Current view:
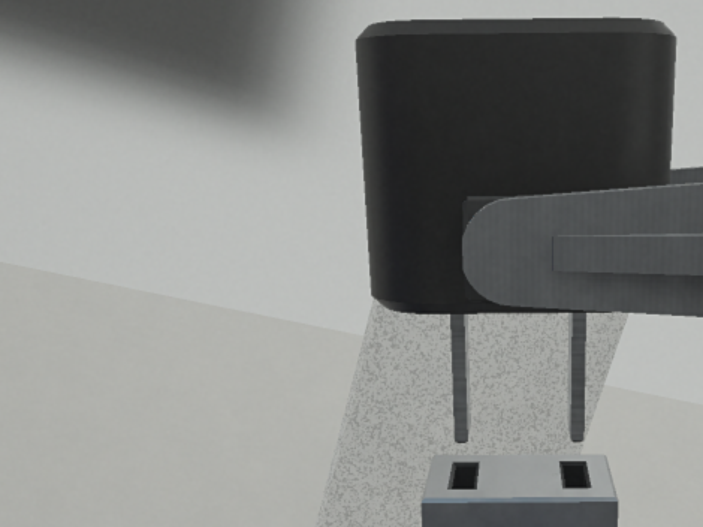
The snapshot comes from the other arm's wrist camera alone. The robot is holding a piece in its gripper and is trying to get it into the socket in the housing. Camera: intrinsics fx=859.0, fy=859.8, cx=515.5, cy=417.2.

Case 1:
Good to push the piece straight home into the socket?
Yes. It's lined up and straight, so guide it straight in.

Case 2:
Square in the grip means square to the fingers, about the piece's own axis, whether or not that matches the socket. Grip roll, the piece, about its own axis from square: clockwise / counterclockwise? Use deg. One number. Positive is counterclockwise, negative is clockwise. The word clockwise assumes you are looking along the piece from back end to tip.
0.0

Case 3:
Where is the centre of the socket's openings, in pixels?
(519, 474)

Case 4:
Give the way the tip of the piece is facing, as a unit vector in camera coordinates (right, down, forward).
[0.01, 0.95, 0.32]

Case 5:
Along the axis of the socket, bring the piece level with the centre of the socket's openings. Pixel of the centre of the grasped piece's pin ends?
(519, 474)

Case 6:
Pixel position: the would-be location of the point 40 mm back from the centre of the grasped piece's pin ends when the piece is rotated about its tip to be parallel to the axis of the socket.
(516, 49)

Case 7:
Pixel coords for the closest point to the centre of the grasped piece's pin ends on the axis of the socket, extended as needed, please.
(519, 434)
